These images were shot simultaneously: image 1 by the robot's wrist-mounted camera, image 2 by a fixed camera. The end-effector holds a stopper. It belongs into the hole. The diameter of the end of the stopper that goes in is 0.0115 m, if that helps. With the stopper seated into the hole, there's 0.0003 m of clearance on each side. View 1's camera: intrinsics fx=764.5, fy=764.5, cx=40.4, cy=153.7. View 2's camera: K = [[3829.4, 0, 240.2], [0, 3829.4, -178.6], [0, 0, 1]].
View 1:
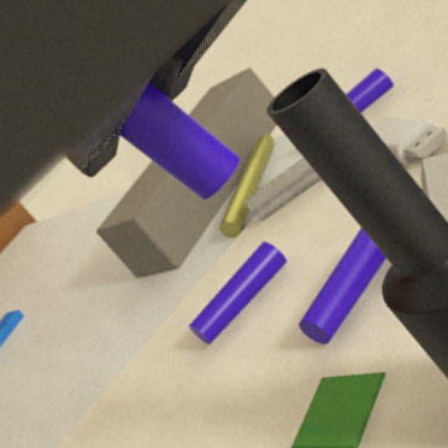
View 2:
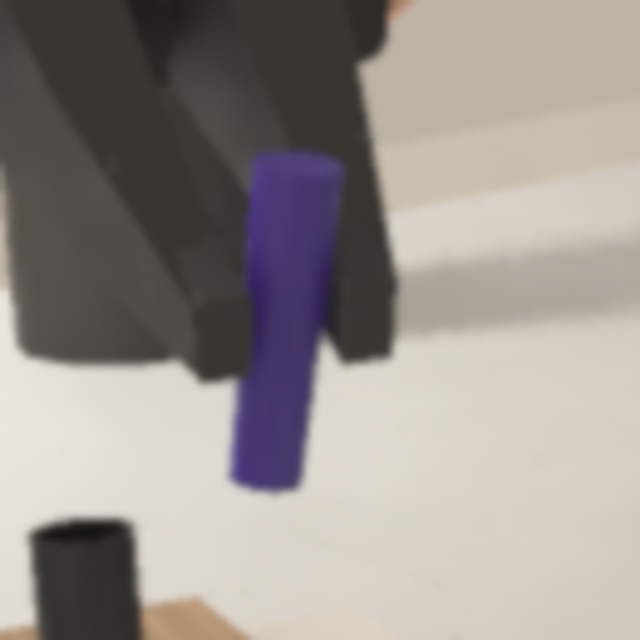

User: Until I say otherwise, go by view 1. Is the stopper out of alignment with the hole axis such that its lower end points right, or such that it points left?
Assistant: right
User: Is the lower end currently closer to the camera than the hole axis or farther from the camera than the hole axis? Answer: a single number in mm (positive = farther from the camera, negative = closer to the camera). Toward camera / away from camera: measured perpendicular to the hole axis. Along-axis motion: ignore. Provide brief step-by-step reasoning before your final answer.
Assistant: View 1: lower end at (220, 178), hole at (295, 91)
View 2: lower end at (265, 479), hole at (81, 530)
Let g be the gap along the axis, d the offset away from view 1's camera, and s the offset to the right in view 1
s ≈ -22.0 mm
In view 1 it looks -4.7 mm out along the axis: 0.96 g + 0.28 d + 0.02 s = -4.7
In view 2 it looks 4.6 mm out along the axis: 0.97 g - 0.25 d + 0.06 s = 4.6
Solving: g = 1.2 mm, d = -19.2 mm
So: -19.2
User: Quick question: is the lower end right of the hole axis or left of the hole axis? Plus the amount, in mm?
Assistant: 22.0 mm left
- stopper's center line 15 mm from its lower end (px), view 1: (159, 129)
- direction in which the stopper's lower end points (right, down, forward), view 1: [0.78, 0.62, 0.04]
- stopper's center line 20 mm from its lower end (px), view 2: (280, 342)
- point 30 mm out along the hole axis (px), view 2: (63, 312)
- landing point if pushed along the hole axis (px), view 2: (266, 488)
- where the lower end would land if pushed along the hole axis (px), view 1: (224, 182)
